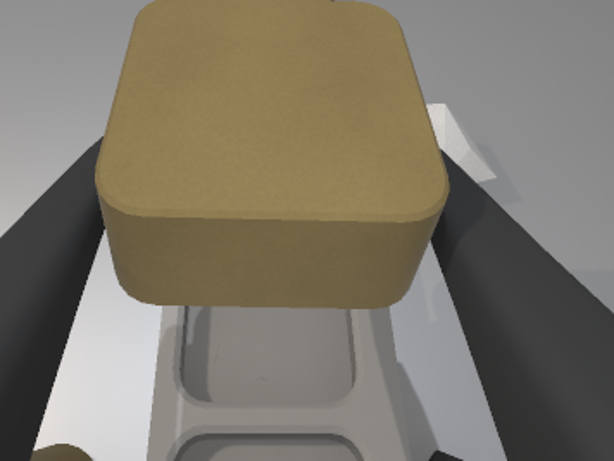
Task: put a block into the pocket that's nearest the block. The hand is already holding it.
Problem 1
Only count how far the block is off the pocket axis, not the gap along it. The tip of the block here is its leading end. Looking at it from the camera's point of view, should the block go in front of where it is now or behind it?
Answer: behind

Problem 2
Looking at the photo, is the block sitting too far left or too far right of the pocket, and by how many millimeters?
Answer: Too far left, 1.8 mm

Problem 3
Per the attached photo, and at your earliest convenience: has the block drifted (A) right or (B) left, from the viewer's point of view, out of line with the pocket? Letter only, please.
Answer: B

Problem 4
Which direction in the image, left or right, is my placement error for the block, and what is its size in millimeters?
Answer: Left, 1.8 mm

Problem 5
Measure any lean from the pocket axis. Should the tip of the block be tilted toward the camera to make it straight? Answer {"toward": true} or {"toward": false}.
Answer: {"toward": false}

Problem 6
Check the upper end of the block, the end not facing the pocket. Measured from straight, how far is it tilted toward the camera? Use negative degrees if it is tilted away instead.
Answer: -9°

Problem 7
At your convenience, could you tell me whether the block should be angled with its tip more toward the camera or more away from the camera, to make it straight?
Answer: Away

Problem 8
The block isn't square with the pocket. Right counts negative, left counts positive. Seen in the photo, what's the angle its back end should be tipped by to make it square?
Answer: 2°
